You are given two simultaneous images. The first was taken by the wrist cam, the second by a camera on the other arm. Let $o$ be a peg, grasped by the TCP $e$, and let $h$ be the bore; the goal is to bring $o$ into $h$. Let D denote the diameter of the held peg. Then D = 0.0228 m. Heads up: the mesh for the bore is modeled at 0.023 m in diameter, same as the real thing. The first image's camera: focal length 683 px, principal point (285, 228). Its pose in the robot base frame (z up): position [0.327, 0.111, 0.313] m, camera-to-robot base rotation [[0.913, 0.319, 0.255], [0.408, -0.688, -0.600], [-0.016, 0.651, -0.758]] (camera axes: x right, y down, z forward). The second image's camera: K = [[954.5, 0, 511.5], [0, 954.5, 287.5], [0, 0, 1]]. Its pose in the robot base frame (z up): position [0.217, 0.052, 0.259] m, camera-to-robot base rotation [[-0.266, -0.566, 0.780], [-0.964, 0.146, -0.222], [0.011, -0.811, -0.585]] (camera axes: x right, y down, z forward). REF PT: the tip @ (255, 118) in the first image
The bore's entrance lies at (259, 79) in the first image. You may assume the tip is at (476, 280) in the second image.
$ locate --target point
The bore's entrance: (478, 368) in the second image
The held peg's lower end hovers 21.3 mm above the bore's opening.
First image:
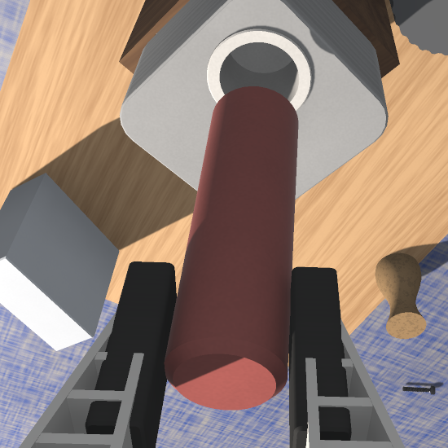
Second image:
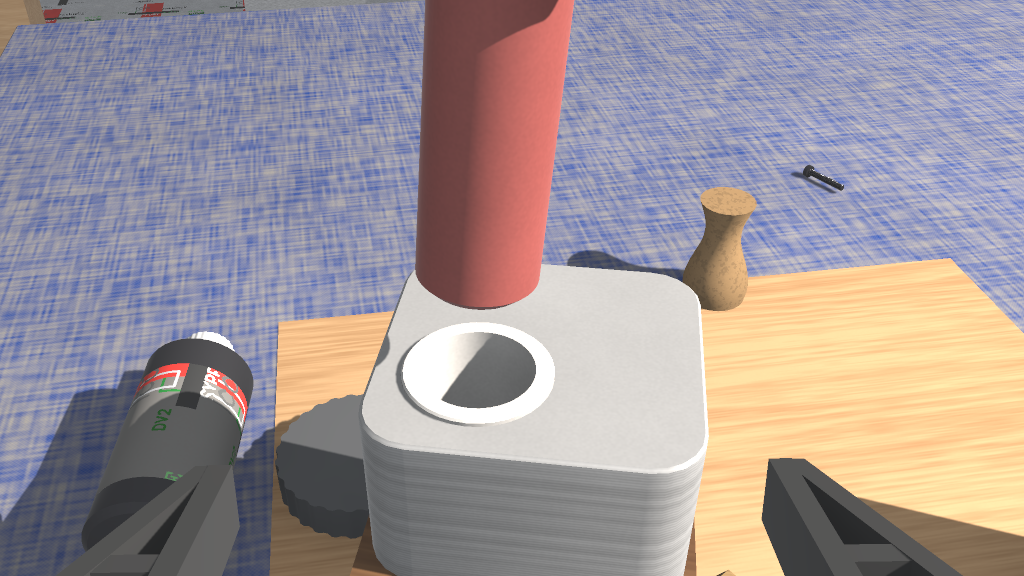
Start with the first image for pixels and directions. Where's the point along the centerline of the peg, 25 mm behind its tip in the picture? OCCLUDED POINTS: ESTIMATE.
(248, 181)

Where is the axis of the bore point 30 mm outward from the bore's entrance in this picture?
(254, 136)

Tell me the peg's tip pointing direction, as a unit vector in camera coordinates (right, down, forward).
[0.04, -0.71, 0.70]

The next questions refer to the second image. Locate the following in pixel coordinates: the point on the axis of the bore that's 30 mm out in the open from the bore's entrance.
(476, 240)

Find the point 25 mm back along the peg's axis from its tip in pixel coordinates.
(486, 157)

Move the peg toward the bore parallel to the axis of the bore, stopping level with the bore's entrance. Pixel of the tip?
(477, 368)

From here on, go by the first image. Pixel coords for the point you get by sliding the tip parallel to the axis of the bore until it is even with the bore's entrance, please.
(259, 79)

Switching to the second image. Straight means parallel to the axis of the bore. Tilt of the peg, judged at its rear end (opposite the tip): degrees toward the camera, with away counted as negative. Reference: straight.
-2°

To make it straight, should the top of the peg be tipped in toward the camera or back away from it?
It should be tipped 2 degrees in toward the camera.

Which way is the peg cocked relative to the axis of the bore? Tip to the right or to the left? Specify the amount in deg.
4° left

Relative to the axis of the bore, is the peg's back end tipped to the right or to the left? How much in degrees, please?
4° right

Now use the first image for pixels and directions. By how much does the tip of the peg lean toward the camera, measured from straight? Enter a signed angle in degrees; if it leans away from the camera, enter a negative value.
5°

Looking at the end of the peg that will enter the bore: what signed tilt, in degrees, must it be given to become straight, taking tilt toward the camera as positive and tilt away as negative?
-5°
